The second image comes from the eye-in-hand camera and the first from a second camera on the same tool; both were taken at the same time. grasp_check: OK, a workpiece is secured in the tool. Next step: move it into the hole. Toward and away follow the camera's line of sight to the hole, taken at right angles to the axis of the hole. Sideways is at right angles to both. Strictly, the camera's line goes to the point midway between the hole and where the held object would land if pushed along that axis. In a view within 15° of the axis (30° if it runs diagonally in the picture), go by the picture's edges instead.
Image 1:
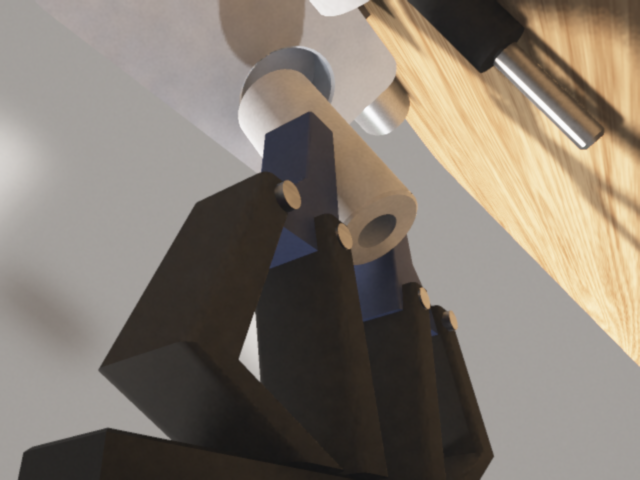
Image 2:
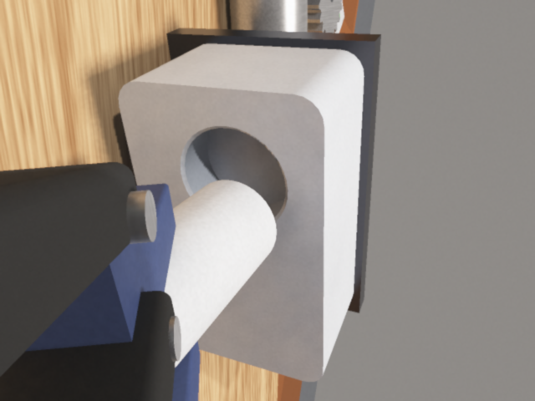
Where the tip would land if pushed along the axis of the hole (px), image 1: (265, 92)
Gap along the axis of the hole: 7.6 mm
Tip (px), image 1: (276, 106)
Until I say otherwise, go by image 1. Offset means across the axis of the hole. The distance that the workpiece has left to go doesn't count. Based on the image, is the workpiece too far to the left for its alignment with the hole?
Yes
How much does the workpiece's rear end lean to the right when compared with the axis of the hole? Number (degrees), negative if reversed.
1.1
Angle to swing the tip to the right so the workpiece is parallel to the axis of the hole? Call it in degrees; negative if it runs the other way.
1.1
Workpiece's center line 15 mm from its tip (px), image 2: (197, 257)
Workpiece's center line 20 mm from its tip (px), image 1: (316, 155)
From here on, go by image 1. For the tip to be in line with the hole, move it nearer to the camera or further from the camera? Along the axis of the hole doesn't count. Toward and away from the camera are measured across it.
Further
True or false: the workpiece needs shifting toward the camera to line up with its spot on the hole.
False
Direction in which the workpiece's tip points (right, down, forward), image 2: [0.39, -0.38, 0.84]
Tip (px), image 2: (232, 223)
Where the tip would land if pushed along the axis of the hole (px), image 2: (247, 205)
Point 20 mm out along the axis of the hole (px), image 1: (320, 135)
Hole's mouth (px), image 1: (288, 95)
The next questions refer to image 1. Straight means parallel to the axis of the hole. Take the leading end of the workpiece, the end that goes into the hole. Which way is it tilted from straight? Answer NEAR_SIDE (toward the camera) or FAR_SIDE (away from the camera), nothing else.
NEAR_SIDE
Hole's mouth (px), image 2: (232, 181)
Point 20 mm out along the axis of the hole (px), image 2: (185, 230)
